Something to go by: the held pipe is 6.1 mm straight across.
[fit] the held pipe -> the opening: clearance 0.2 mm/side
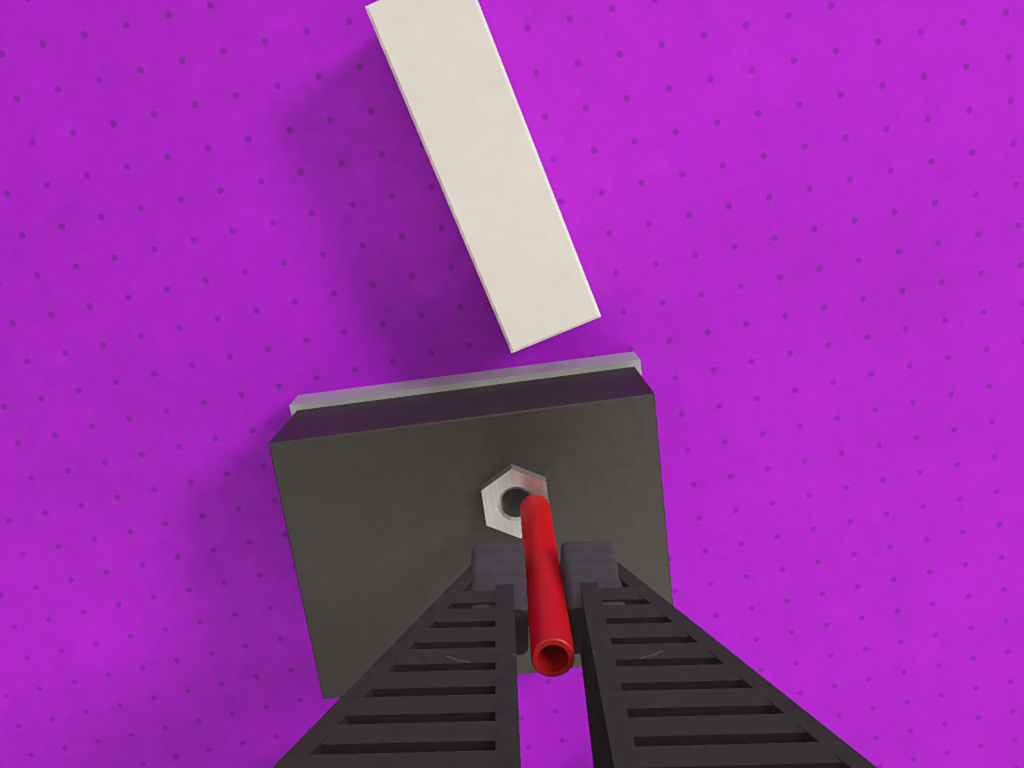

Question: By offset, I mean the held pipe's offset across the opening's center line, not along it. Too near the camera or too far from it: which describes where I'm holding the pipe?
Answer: Too far from it.

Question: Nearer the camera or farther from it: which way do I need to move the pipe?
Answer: Nearer the camera.

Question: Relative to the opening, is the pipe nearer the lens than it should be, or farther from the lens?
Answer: Farther

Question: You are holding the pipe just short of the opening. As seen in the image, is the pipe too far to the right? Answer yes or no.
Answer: Yes
